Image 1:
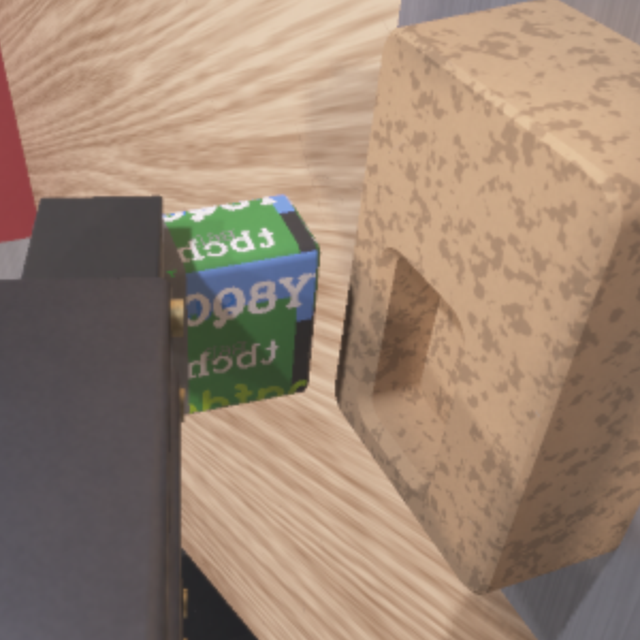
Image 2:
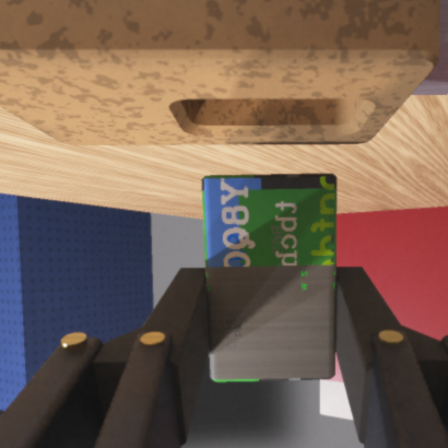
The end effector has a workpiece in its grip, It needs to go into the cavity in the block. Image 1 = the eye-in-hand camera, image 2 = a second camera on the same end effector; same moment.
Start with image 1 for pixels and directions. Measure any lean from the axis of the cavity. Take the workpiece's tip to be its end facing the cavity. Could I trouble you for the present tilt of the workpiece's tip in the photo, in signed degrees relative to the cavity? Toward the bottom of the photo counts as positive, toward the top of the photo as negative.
+4°

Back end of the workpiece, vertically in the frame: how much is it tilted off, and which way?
4°, up

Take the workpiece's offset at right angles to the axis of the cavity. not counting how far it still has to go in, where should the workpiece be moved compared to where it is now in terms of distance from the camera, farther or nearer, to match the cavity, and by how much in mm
nearer, 17 mm

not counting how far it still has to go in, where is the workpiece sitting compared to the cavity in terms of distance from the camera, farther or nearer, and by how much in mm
farther, 17 mm

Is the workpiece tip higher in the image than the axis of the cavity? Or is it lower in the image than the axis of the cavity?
higher

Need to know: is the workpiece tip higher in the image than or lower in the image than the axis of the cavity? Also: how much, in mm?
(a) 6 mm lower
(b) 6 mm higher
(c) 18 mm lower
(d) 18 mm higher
d

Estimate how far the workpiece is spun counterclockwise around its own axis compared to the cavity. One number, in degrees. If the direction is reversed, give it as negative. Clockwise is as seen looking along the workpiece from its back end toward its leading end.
+1

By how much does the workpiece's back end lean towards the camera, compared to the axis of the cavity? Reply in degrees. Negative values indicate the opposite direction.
-5

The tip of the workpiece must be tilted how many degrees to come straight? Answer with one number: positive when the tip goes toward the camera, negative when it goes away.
-5°
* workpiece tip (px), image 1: (298, 295)
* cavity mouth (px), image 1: (404, 374)
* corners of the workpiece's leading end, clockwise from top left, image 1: (288, 195), (321, 247), (308, 389), (279, 334)
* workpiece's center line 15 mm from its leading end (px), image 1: (220, 309)
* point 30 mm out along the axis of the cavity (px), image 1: (239, 421)
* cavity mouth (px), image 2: (271, 119)
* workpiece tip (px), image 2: (269, 176)
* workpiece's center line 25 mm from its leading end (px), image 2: (270, 266)
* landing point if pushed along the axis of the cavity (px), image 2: (268, 149)
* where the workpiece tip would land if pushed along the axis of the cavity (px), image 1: (333, 286)
